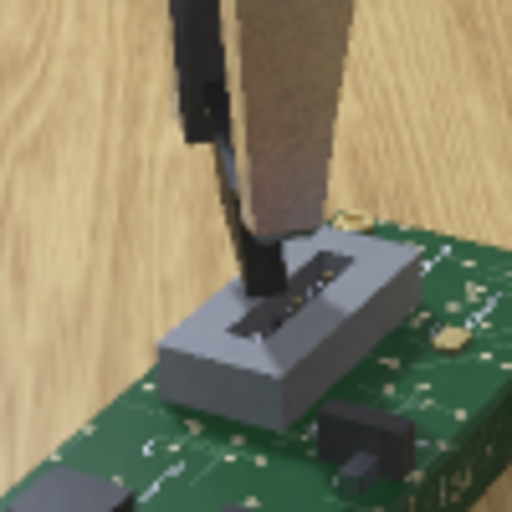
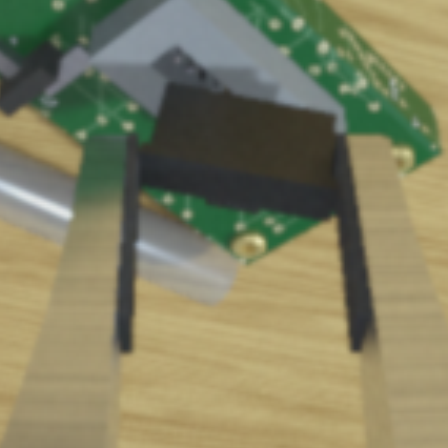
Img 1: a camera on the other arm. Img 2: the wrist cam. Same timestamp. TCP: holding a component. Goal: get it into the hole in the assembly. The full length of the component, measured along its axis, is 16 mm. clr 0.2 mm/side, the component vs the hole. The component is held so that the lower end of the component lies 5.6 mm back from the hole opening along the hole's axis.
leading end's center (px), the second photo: (249,110)
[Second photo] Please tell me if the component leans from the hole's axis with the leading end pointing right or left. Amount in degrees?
5° right
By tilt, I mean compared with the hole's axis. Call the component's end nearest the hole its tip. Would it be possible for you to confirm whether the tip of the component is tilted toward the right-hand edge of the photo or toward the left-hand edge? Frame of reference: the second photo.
It is tilted toward the right-hand edge.
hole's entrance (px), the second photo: (220,103)
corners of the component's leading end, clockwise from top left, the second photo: (166,79), (337,112), (330,141), (162,109)
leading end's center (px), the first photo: (253,244)
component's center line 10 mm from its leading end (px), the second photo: (241,157)
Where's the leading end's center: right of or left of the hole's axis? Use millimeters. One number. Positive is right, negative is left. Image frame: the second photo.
+4
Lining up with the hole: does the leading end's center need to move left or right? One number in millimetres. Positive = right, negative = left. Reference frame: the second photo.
-4
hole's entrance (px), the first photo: (293,294)
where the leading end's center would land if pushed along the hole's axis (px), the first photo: (254,285)
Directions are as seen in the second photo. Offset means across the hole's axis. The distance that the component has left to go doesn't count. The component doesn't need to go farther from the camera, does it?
Yes, it does.
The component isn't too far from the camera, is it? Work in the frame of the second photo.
No, it isn't.
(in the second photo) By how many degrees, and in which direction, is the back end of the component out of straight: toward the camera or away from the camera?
6°, toward the camera
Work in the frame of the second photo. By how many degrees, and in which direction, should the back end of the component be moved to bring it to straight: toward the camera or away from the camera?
6°, away from the camera
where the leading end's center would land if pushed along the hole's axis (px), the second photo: (249,83)
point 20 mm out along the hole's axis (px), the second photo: (216,208)
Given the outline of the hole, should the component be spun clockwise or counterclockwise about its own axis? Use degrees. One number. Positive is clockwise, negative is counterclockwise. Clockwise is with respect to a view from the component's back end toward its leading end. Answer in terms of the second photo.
+40
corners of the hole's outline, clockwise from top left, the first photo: (223,332), (321,249), (359,258), (262,342)
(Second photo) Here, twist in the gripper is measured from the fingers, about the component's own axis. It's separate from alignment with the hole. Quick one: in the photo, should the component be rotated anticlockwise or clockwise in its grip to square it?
It should be rotated anticlockwise in its grip.
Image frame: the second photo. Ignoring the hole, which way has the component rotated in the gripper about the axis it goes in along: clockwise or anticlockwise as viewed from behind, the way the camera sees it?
clockwise
